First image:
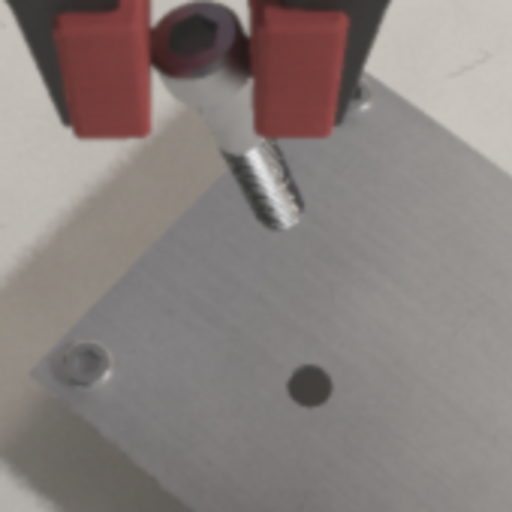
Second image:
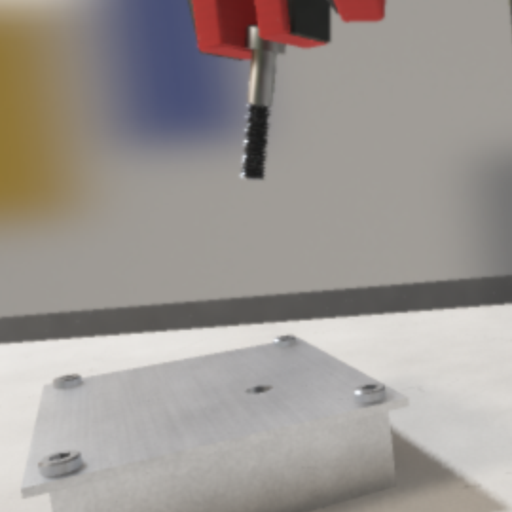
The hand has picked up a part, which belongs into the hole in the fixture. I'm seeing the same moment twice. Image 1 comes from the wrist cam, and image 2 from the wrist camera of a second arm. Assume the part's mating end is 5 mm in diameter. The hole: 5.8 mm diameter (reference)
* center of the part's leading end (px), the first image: [279, 209]
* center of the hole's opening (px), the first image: [309, 385]
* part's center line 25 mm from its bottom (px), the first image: [207, 64]
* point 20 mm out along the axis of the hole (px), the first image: [322, 322]
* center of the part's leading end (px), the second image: [252, 178]
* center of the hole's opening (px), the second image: [259, 389]
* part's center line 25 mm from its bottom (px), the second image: [264, 49]
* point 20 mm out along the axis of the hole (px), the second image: [247, 296]
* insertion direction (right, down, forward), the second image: [0.10, 0.99, 0.11]
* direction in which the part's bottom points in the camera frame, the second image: [-0.15, 0.96, 0.23]
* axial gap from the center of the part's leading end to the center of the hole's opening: 44.1 mm
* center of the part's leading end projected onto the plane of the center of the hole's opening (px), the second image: [279, 392]
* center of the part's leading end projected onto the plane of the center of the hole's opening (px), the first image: [262, 376]
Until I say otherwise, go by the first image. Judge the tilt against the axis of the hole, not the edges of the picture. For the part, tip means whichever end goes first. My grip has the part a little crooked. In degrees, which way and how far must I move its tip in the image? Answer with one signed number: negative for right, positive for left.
15°
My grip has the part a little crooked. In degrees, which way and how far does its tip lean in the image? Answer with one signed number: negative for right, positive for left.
-15°
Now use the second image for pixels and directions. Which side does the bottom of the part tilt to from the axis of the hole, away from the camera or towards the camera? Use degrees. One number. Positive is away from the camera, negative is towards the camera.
10
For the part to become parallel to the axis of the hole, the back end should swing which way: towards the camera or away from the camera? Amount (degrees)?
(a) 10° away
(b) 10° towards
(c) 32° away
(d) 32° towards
a
